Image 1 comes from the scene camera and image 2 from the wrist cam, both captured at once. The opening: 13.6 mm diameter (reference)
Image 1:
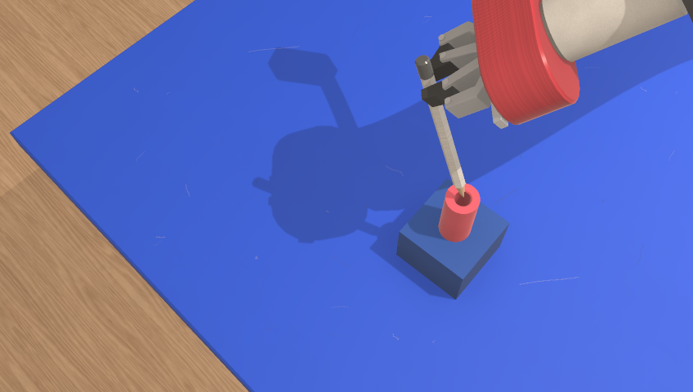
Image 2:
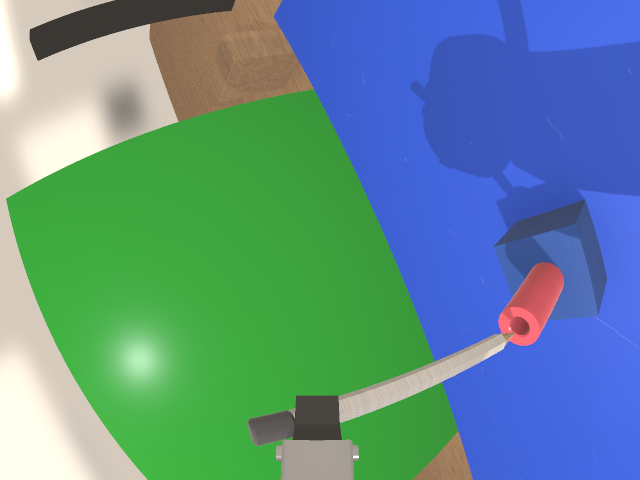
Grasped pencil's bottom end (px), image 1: (463, 196)
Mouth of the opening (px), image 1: (462, 198)
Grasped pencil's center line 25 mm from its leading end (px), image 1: (457, 177)
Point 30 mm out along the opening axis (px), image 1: (467, 181)
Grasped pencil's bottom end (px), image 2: (513, 333)
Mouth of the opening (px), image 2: (518, 326)
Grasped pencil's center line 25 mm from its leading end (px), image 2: (491, 345)
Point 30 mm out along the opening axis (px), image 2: (496, 359)
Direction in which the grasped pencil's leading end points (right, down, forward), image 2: [0.91, -0.07, 0.41]
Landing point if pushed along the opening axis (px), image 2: (517, 328)
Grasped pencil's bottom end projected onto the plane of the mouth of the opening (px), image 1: (462, 199)
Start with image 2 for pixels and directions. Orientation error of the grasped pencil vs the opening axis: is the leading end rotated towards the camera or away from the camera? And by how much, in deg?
14 degrees away
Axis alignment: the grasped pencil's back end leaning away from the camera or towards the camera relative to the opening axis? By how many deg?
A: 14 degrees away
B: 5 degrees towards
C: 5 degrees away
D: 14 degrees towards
D
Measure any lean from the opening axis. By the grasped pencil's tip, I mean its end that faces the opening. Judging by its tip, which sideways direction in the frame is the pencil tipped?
Right
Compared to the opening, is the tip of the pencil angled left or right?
Right.
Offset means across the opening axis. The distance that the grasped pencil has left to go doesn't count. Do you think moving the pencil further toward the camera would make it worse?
No
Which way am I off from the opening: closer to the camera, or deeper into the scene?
Deeper into the scene.
